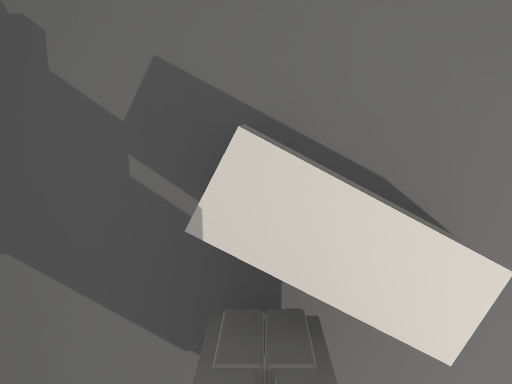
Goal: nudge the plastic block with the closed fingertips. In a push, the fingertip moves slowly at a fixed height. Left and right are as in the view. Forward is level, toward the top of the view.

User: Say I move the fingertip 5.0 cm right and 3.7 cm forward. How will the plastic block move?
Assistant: It slides, and turns counterclockwise by about 45° (seen from above).
